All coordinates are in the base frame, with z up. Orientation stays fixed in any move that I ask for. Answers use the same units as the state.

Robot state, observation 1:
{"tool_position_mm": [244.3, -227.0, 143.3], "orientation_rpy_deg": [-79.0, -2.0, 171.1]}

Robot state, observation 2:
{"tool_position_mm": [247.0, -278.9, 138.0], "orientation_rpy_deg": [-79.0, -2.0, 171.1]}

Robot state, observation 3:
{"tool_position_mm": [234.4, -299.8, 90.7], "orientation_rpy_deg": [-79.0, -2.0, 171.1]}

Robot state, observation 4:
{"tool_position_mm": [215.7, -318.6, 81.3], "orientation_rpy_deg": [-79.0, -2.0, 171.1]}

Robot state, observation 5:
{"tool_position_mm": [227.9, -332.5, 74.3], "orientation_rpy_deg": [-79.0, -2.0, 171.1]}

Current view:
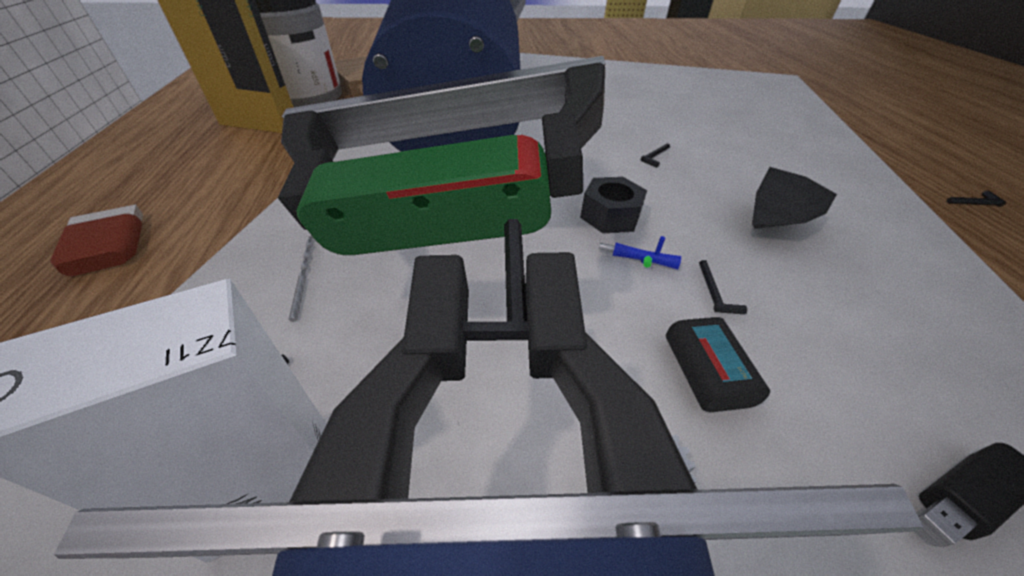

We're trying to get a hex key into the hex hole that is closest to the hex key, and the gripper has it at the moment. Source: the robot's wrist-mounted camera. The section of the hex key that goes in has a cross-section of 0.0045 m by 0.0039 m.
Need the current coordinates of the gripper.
[227.9, -332.5, 74.3]

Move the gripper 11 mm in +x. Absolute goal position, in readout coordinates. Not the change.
[238.9, -332.5, 74.3]

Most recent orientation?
[-79.0, -2.0, 171.1]

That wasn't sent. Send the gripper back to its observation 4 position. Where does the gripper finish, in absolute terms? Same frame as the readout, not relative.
[215.7, -318.6, 81.3]
